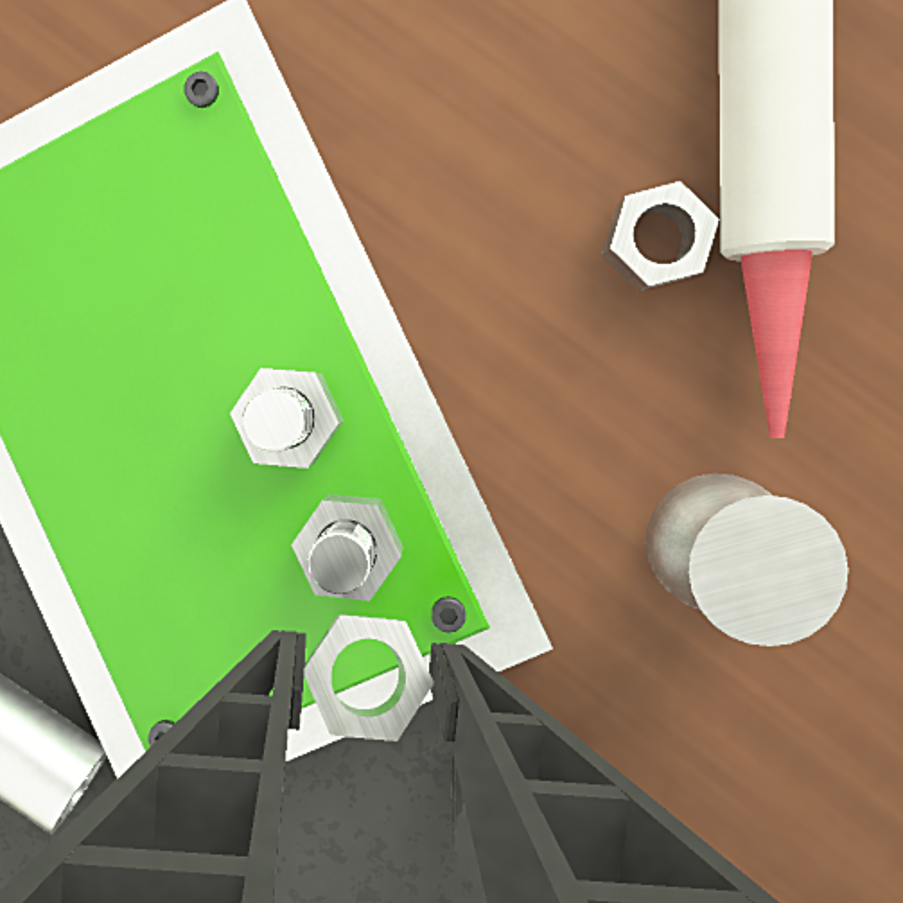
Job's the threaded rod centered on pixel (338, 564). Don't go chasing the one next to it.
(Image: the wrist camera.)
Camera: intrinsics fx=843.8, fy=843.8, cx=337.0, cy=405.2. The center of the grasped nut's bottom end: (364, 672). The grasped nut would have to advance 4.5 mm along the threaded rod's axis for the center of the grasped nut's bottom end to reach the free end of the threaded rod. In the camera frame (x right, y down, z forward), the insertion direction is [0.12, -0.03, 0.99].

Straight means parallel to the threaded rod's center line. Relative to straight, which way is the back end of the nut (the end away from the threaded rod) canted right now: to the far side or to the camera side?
Camera side
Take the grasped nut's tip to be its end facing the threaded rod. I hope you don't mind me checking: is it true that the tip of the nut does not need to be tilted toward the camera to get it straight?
No
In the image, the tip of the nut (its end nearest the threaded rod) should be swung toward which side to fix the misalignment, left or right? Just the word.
right
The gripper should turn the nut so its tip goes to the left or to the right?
So the tip goes to the right.
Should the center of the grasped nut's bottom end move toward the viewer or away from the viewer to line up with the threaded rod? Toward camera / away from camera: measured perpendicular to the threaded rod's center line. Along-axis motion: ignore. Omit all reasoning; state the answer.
toward
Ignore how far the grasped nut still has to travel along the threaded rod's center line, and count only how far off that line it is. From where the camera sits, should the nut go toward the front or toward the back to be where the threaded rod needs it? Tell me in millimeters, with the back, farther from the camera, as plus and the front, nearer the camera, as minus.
-12.8 mm
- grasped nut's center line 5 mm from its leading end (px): (366, 675)
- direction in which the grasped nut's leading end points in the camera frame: [-0.04, 0.22, 0.97]
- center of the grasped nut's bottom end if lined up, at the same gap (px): (335, 570)
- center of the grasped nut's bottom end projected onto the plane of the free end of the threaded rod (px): (366, 662)
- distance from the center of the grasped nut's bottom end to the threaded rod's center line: 15.8 mm
